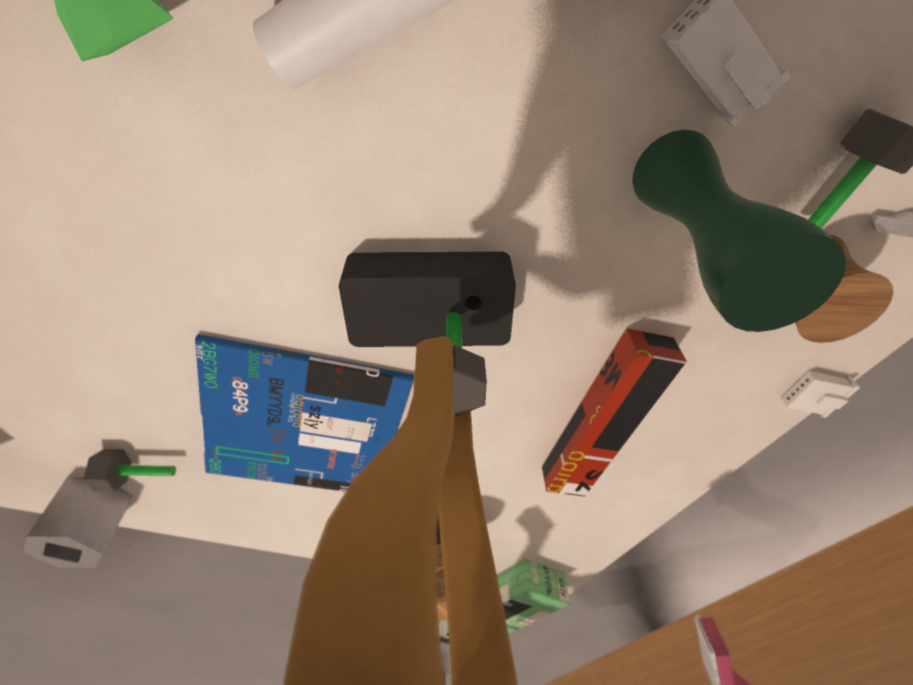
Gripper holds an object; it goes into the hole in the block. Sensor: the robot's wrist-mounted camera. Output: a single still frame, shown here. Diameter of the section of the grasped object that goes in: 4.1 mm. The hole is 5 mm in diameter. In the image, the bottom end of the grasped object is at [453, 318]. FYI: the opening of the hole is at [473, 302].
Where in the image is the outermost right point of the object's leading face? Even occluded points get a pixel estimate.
[461, 317]
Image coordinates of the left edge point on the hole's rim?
[464, 303]
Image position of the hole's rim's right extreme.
[482, 302]
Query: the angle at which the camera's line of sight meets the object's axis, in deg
38
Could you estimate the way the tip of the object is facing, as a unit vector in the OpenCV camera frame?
[-0.02, -0.65, 0.76]
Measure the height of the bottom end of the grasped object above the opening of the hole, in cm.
0.24
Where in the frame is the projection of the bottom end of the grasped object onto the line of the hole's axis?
[473, 308]
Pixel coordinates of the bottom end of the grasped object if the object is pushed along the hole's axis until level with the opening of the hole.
[453, 312]
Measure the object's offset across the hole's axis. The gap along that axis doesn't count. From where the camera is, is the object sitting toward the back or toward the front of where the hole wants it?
back
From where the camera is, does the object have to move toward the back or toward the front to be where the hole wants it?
front
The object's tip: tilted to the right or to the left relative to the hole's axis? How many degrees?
0°
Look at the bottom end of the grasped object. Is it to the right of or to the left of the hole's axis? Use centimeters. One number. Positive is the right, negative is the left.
-0.57
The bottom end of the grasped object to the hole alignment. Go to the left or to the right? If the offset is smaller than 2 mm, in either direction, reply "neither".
right
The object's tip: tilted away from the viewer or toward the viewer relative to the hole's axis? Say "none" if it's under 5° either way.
none
